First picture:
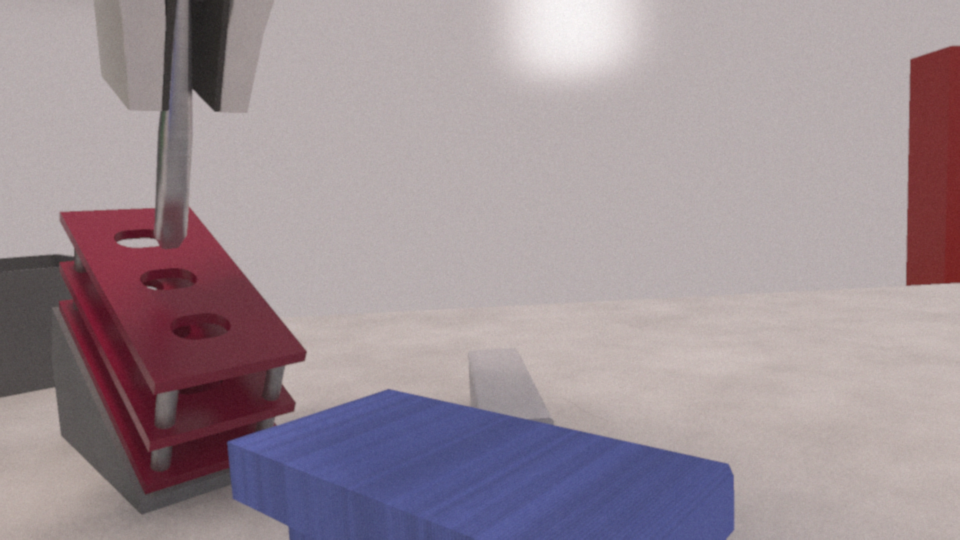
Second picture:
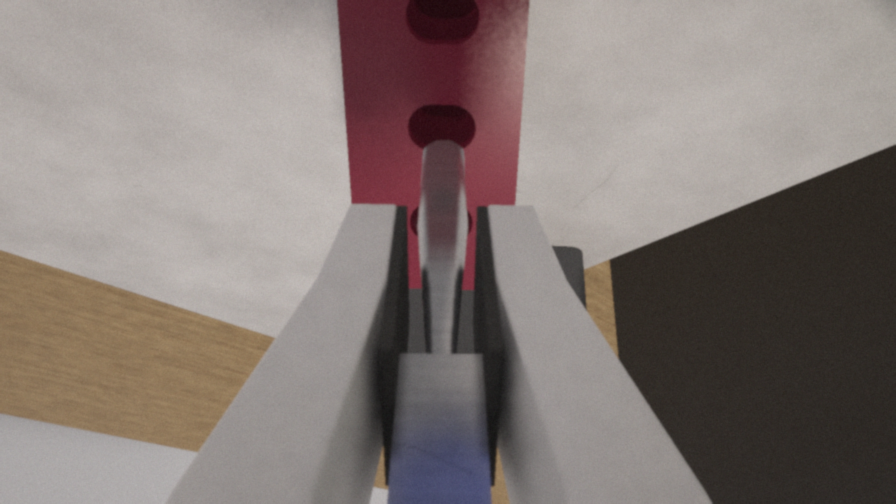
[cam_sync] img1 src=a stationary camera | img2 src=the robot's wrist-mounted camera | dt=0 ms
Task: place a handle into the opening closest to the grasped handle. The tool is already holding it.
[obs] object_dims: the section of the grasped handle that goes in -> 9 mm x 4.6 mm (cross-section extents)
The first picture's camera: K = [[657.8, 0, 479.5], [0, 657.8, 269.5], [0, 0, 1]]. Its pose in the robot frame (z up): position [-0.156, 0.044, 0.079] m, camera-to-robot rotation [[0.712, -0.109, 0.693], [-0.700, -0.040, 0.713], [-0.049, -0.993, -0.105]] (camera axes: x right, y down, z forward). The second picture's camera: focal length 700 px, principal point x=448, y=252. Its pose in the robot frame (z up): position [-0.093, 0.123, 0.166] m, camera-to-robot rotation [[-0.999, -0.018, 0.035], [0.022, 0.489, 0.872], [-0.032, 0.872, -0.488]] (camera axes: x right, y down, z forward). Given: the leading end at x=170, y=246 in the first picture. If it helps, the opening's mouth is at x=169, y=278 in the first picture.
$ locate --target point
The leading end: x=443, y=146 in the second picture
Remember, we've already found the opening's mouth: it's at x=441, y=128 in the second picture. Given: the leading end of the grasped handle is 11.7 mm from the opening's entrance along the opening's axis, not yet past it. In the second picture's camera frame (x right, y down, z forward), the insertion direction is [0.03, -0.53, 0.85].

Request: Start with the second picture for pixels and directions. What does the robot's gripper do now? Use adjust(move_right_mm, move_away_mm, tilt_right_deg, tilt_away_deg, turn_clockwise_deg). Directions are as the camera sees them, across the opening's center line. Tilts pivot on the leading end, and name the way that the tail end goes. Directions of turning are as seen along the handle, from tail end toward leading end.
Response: adjust(-0.8, 0.7, -2, 0, 0)
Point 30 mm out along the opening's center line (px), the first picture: x=177, y=189
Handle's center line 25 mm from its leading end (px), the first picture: x=173, y=168
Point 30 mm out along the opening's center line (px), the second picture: x=435, y=186
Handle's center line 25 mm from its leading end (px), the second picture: x=442, y=200
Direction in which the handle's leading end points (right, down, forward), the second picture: [0.00, -0.54, 0.84]
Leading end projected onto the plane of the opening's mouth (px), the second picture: x=445, y=126
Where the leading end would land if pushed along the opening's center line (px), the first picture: x=166, y=280
